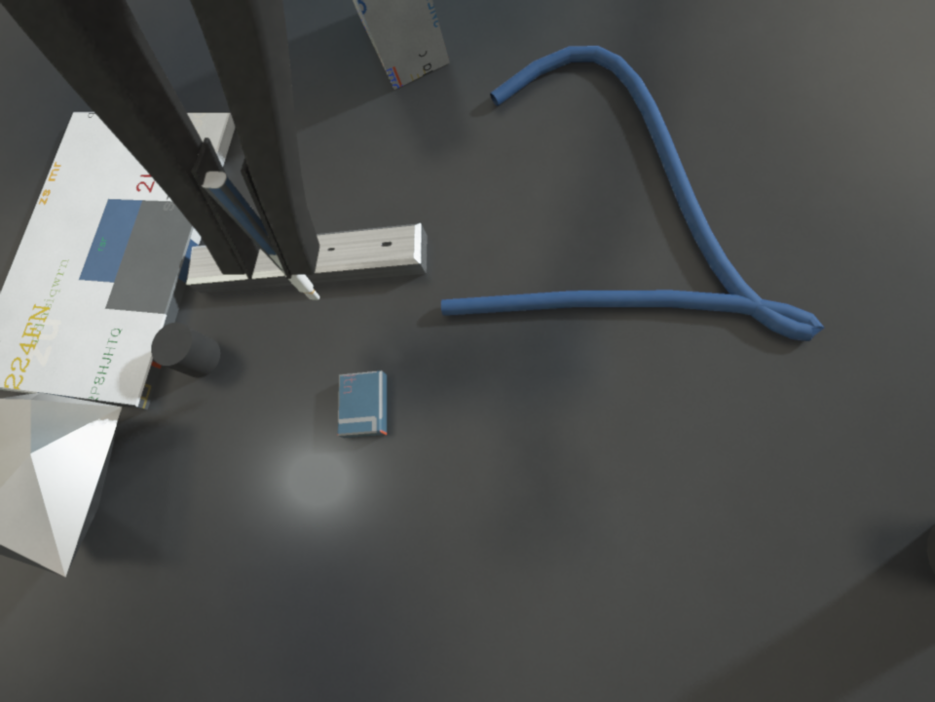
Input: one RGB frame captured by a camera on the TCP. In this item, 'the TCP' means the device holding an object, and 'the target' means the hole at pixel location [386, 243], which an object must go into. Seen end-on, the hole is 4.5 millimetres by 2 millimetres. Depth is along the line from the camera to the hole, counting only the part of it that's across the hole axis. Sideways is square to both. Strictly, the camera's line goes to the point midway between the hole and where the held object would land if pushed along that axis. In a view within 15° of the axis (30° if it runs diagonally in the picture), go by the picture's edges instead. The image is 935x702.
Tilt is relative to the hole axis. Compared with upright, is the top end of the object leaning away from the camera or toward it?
away
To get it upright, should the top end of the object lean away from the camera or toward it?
toward
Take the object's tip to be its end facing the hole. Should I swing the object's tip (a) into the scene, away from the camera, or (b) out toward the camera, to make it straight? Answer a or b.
a
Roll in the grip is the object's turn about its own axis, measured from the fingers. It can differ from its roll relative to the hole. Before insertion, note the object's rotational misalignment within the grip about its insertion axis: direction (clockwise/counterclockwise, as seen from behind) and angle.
Clockwise, 13.2°
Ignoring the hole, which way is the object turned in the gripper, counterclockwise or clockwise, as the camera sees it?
It's turned clockwise in the gripper.
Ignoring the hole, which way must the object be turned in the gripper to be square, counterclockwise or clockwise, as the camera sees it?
It must be turned counterclockwise in the gripper.
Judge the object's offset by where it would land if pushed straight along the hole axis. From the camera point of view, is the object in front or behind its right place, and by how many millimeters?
In front, 12.1 mm
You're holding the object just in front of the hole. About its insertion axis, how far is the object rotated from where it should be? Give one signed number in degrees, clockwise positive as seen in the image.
+12.4°
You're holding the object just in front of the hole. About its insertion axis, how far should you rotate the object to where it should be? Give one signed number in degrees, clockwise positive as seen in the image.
-12.4°
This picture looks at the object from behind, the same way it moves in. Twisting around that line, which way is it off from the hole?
Clockwise.
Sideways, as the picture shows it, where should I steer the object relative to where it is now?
Further right
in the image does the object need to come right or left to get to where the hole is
right
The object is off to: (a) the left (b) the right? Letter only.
a
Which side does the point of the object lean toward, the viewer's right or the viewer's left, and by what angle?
The viewer's left, 4.8°
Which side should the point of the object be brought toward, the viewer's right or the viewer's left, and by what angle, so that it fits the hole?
The viewer's right, 4.8°
